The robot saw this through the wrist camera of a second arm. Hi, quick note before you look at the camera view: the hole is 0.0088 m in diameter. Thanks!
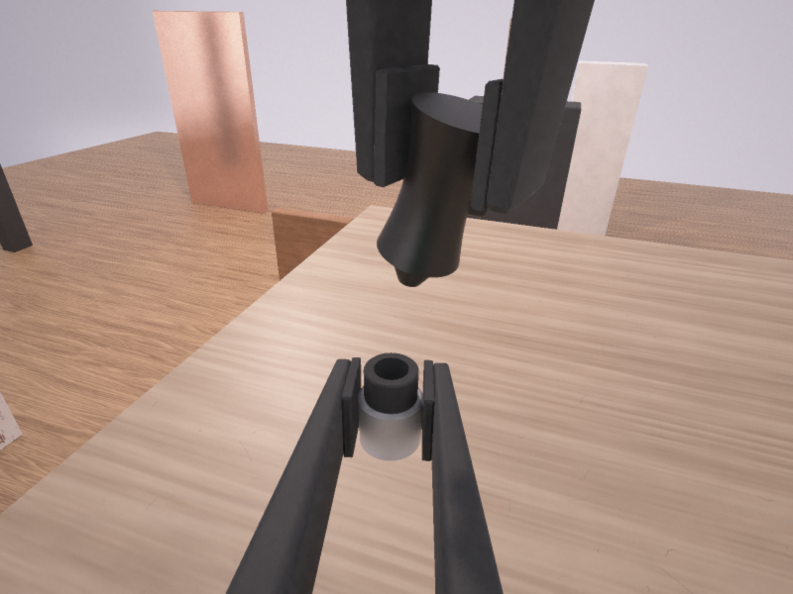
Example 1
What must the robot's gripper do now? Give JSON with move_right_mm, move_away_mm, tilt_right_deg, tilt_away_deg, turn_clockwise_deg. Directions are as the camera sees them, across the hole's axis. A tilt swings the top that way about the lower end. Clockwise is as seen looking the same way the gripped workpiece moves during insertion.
{"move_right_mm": -3.6, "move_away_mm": 1.9, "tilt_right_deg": -12, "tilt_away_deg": 9, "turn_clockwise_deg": 0}
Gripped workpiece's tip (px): (409, 279)
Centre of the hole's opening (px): (391, 368)
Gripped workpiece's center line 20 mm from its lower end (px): (435, 197)
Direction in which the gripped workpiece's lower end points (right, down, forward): [-0.23, 0.75, 0.61]
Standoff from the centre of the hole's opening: 25.9 mm
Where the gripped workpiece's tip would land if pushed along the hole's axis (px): (405, 373)
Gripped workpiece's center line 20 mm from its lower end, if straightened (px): (412, 188)
